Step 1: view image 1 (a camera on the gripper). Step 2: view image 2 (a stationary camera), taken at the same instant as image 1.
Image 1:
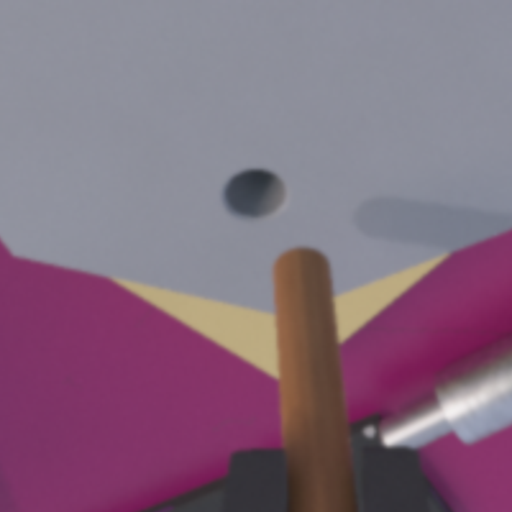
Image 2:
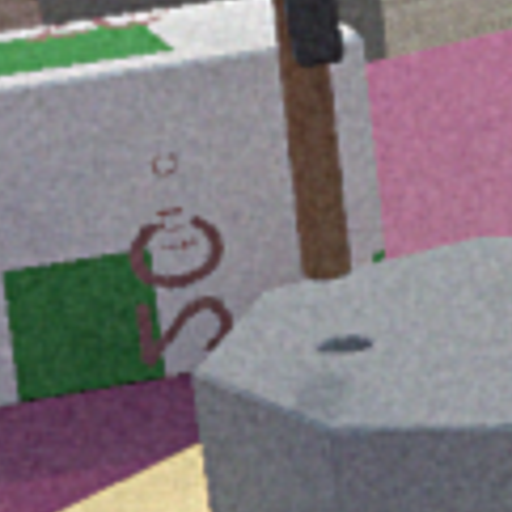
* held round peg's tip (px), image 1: (301, 266)
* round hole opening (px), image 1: (256, 195)
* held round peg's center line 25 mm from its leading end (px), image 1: (319, 475)
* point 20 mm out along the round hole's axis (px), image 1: (262, 336)
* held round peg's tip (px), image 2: (327, 274)
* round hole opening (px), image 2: (344, 344)
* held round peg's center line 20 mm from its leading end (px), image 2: (308, 98)
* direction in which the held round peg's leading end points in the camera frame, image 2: [0.05, 0.93, 0.36]
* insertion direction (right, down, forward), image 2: [0.05, 0.93, 0.36]
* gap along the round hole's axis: 9.5 mm
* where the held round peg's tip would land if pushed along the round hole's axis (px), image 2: (336, 356)
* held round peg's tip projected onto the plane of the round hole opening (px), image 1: (296, 204)
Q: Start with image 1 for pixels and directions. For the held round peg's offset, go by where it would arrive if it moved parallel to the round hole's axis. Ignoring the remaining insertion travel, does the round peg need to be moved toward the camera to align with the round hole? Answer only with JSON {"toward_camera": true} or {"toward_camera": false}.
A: {"toward_camera": true}
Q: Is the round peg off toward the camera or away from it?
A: away
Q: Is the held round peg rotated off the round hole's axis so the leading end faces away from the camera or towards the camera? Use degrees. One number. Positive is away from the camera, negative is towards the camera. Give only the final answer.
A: 0
